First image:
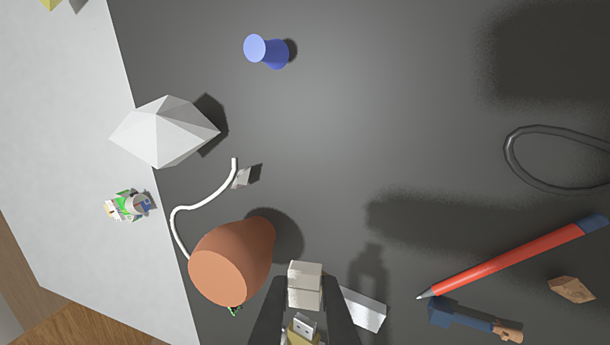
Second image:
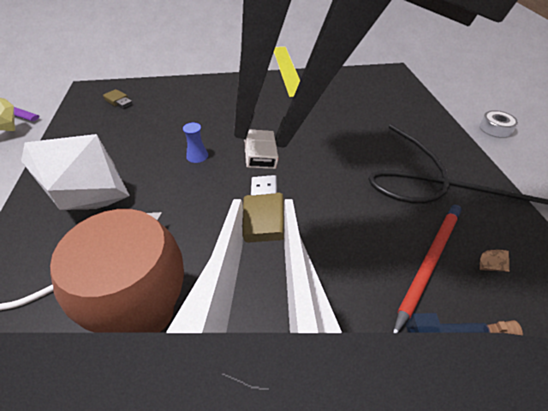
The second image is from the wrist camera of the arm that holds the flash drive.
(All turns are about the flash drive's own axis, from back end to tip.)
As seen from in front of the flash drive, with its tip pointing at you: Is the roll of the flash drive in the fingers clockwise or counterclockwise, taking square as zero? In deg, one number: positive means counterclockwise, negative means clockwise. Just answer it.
-8
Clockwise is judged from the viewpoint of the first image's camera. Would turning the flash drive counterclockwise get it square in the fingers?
Yes
